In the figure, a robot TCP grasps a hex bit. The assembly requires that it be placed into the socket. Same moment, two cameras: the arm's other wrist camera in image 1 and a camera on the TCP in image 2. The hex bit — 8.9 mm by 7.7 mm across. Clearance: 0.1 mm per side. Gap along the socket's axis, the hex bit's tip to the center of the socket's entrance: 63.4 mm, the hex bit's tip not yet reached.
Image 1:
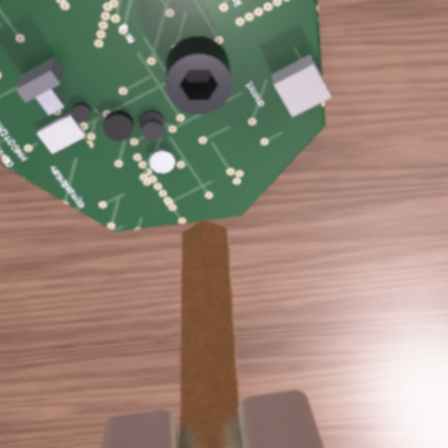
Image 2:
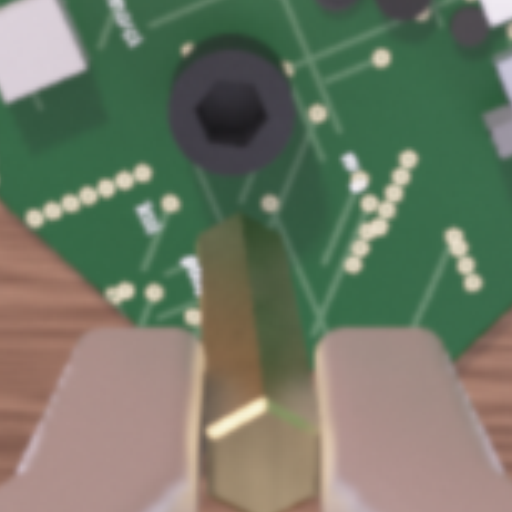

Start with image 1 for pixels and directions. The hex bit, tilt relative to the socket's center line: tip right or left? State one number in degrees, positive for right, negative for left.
1
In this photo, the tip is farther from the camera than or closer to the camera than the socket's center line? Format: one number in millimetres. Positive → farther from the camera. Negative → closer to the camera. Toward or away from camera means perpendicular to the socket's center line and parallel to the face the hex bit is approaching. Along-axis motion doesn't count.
0.4
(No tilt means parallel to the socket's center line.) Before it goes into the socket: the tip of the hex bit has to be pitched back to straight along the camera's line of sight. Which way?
Away from the lens
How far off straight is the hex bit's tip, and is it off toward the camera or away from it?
2°, toward the camera
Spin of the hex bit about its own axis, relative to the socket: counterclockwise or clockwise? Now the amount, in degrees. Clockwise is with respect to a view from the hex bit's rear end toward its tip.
Clockwise, 23°
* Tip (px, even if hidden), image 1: (205, 238)
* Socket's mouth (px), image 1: (199, 85)
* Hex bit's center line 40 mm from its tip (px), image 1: (211, 419)
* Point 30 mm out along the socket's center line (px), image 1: (203, 145)
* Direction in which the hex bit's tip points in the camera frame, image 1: [-0.09, -0.50, 0.86]
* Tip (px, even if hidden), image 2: (240, 257)
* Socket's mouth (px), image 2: (231, 113)
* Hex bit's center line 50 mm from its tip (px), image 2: (261, 435)
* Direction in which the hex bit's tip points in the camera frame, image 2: [-0.04, -0.26, 0.96]
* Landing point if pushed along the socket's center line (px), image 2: (236, 111)
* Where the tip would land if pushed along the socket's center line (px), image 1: (196, 86)
